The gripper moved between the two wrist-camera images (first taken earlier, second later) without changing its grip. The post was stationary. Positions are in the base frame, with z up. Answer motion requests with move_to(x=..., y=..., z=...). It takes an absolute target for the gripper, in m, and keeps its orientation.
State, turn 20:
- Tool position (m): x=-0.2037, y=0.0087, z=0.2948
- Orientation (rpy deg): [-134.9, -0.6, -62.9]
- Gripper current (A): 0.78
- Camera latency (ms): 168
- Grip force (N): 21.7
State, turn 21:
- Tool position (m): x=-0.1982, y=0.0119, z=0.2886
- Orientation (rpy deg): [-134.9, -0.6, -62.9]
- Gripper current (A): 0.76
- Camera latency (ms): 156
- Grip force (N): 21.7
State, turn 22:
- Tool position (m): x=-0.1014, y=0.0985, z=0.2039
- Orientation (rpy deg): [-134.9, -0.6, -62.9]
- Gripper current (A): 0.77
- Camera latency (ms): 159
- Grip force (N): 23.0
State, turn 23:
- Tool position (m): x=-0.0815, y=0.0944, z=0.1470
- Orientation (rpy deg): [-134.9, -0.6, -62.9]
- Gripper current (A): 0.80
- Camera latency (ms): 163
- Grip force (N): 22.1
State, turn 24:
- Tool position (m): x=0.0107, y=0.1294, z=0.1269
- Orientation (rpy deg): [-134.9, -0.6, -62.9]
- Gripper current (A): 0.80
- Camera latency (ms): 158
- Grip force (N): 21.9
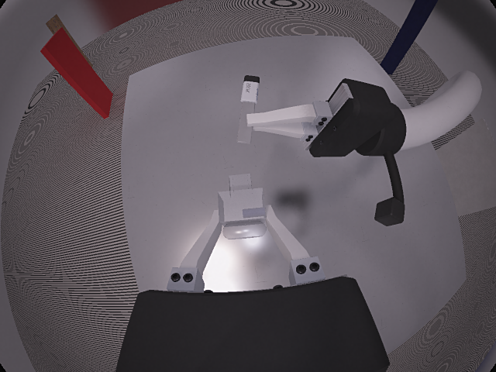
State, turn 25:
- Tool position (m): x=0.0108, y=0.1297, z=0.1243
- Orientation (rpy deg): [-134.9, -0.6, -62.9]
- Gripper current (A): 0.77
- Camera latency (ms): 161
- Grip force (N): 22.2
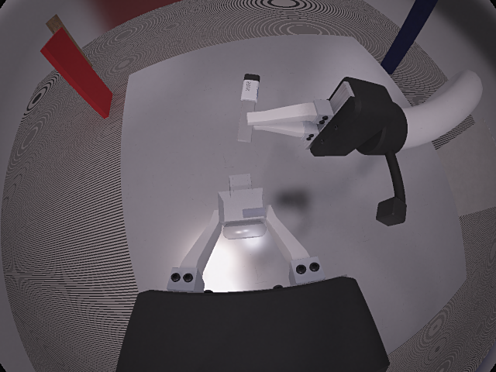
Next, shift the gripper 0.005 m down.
move_to(x=0.0108, y=0.1297, z=0.1193)
